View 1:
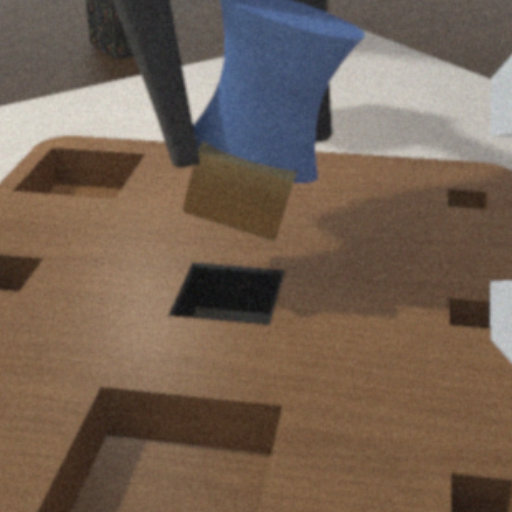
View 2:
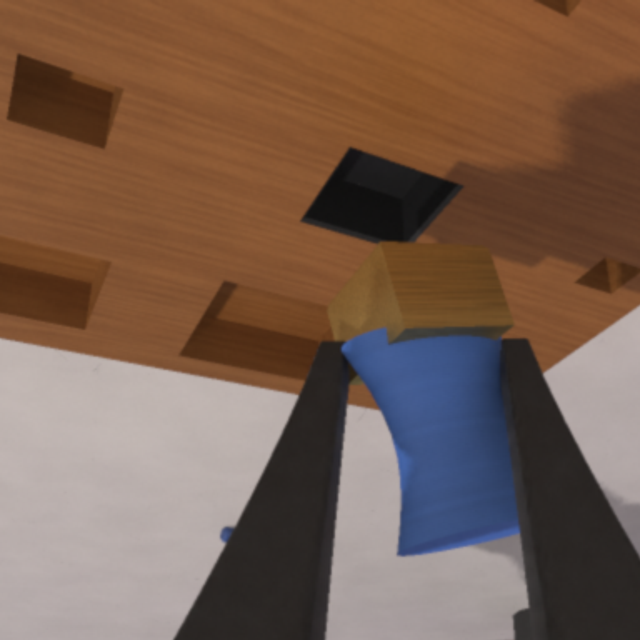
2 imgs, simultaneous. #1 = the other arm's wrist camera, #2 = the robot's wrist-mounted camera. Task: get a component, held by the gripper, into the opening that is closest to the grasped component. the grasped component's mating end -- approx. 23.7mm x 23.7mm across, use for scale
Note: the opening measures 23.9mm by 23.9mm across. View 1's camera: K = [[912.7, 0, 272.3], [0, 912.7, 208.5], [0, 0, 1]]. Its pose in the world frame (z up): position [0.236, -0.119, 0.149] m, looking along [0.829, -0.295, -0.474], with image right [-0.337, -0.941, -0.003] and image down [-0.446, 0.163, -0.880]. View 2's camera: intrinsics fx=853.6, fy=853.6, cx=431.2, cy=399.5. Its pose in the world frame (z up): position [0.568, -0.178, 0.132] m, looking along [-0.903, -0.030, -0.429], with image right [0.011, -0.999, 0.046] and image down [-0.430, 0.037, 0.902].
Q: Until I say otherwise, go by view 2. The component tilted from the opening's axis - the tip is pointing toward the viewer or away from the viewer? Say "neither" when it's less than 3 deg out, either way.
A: toward
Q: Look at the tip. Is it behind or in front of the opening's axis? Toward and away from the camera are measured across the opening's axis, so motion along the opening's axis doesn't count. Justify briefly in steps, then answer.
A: View 2: tip at (405, 274), opening at (380, 204)
View 1: tip at (237, 205), opening at (228, 292)
Let g be the gap along the axis, d the offset away from view 2's camera, and s the offset to the right in view 2
s ≈ 4.5 mm
In view 2 it looks 13.3 mm out along the axis: 0.78 g + 0.62 d - 0.01 s = 13.3
In view 1 it looks 21.8 mm out along the axis: 0.83 g - 0.53 d + 0.15 s = 21.8
Solving: g = 21.7 mm, d = -5.8 mm
So: in front
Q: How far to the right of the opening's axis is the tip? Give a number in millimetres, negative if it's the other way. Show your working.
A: Tip at (405, 274), opening at (380, 204)
Gap along the axis ≈ 21.6 mm
Pushed straight in, it lands at (401, 185)
Its miss has a component of 22.0 px to the right
Scale that way ≈ 4.87 px/mm
Offset = 22.0 / 4.87 = 4.5 mm
So: 4.5
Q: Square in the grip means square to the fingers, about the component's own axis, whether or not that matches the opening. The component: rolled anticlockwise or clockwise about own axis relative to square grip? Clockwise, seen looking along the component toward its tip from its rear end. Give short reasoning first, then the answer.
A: Across its tip, its midline runs from (353, 274) to (452, 275)
Square in the fingers, that would run from (348, 289) to (461, 260)
So it's rolled about 30° clockwise
So: clockwise
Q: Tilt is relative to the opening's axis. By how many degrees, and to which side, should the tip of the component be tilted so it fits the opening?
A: 13° to the right
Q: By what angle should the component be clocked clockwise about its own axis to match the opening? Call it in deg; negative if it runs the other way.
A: 0
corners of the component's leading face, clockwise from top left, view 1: (204, 172), (286, 198), (272, 240), (184, 212)
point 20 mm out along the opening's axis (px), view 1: (226, 224)
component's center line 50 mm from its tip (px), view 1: (290, 20)
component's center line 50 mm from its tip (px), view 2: (480, 524)
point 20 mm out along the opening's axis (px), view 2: (382, 285)
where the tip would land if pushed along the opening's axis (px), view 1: (239, 277)
